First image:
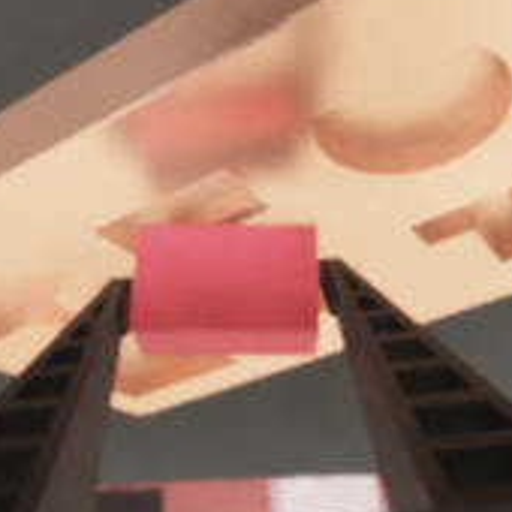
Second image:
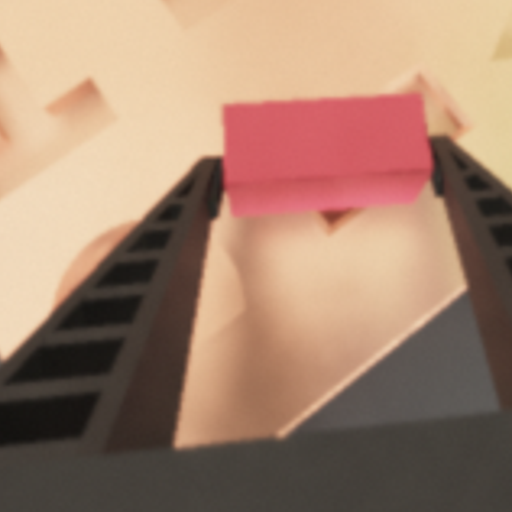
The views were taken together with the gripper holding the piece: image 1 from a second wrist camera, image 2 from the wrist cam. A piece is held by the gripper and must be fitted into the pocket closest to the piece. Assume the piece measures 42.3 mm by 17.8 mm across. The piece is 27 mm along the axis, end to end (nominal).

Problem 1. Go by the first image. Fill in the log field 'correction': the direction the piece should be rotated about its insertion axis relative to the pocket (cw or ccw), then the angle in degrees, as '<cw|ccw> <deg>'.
ccw 32

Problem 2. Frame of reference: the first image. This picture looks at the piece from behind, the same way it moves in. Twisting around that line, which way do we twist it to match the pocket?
Counterclockwise.

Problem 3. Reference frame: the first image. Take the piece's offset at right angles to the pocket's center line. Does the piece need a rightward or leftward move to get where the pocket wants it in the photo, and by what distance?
Leftward, 13.6 mm

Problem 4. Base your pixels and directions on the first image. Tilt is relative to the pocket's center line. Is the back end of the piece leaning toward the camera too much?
No

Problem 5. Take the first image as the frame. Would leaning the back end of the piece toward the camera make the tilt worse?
No

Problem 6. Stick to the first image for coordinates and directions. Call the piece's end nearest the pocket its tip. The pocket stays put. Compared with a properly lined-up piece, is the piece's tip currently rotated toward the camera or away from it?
The tip is rotated 5° toward the camera.

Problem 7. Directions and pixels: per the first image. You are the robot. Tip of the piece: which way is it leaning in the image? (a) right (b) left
a

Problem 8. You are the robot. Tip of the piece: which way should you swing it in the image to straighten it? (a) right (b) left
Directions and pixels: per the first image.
b

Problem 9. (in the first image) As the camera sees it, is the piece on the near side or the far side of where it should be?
the near side
